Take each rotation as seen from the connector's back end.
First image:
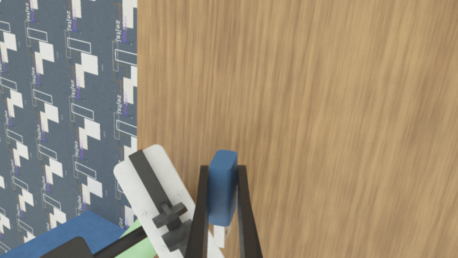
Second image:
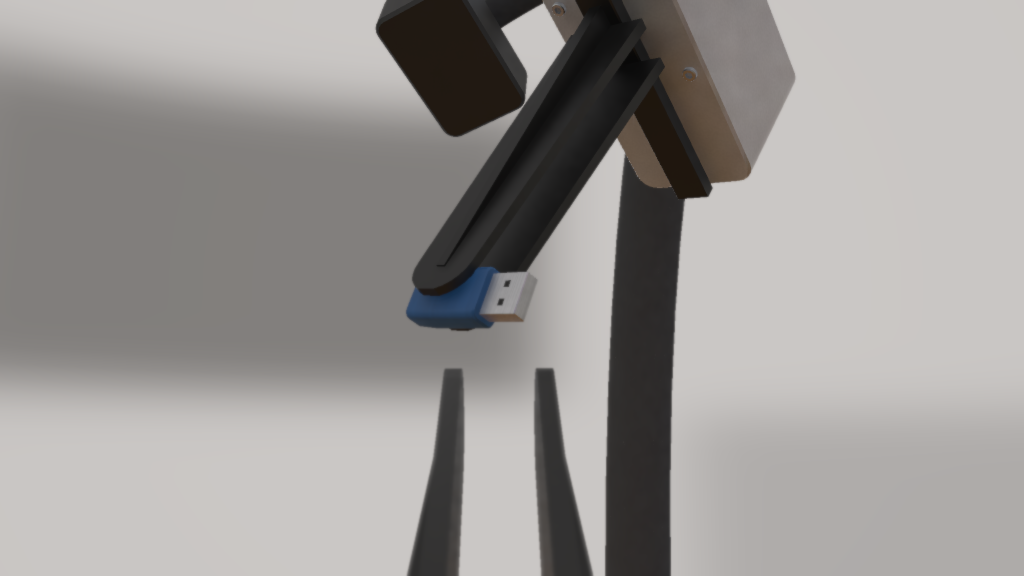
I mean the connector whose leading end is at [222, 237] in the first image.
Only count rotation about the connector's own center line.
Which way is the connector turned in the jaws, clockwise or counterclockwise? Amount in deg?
clockwise, 14°
